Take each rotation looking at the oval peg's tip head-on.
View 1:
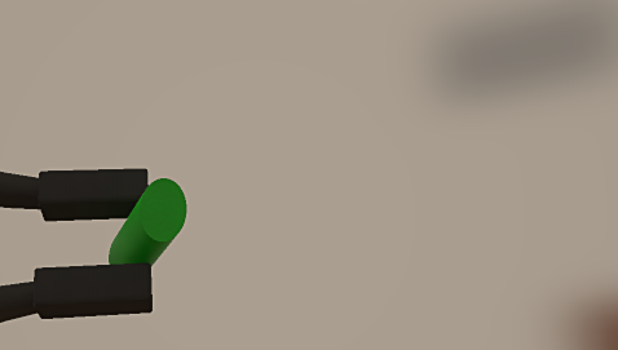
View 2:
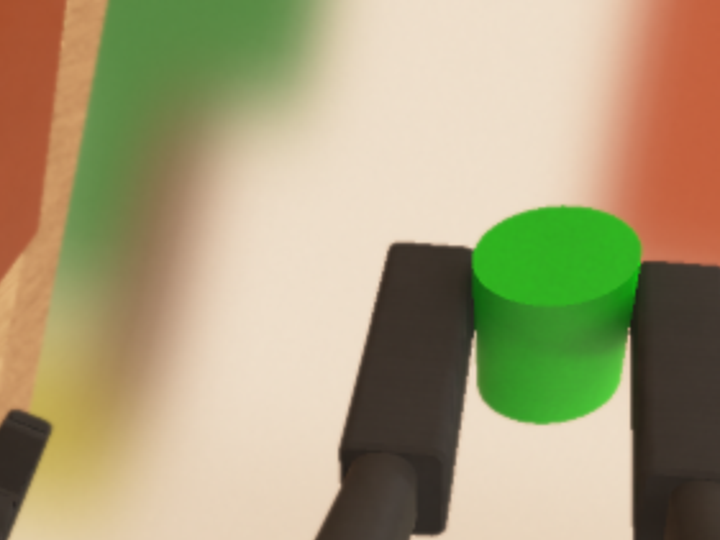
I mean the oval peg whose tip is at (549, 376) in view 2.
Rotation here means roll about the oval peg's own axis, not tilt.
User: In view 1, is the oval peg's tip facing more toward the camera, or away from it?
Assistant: Toward
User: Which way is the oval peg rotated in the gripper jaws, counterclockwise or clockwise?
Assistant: Clockwise
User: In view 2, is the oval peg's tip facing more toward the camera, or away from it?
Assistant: Away
